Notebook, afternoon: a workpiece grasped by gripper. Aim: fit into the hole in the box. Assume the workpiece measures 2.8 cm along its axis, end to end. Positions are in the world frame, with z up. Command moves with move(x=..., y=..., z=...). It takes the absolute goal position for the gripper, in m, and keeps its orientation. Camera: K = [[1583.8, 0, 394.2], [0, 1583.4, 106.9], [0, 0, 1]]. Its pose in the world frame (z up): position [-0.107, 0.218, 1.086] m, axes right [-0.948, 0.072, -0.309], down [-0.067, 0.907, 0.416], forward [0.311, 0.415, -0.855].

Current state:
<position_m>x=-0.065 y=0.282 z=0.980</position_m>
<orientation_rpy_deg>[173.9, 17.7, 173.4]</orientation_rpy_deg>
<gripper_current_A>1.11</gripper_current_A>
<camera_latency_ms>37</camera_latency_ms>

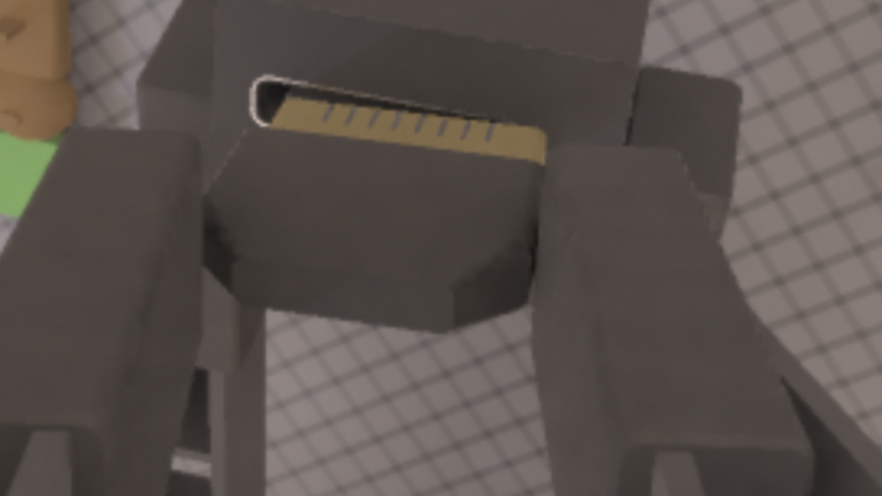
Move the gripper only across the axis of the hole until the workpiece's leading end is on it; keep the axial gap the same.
move(x=-0.062, y=0.282, z=0.980)
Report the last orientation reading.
[173.9, 17.7, 173.4]
